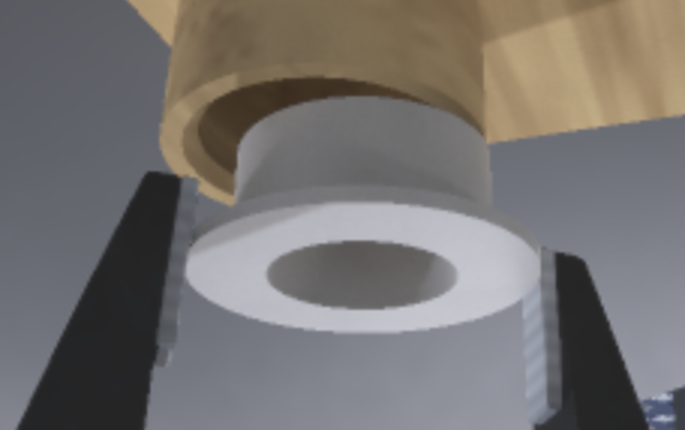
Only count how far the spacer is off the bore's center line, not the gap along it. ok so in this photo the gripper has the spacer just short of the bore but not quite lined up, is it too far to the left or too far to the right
too far to the right
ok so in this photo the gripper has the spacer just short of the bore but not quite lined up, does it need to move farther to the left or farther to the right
farther to the left
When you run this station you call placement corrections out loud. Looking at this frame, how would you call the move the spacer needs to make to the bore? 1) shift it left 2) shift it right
1
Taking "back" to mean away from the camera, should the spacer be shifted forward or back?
back
